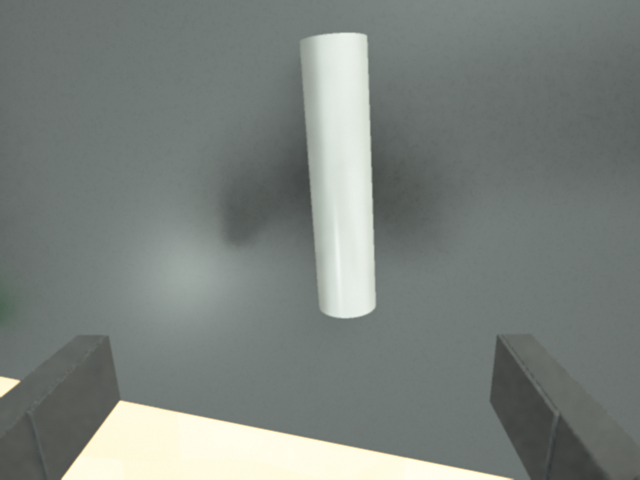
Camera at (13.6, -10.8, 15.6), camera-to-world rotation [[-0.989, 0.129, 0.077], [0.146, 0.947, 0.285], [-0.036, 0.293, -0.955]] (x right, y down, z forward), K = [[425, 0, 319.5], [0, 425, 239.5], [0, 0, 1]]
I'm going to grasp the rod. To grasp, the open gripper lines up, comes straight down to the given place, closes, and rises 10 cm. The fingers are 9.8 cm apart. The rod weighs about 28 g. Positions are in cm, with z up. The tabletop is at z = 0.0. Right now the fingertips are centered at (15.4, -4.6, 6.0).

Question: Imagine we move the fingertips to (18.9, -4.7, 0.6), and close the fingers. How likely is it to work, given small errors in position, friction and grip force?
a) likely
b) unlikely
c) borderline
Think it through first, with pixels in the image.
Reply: Open fingertips: (98, 296) and (349, 294)
Their height above the table: 0.6 cm
Way in: a finger hits the rod at (351, 316).
Answer: b

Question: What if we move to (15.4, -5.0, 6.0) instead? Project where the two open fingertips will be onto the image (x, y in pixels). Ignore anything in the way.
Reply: (110, 354) and (492, 354)

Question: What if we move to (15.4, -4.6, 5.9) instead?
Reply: (117, 366) and (491, 366)

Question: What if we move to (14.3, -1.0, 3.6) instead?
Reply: (210, 414) and (503, 415)
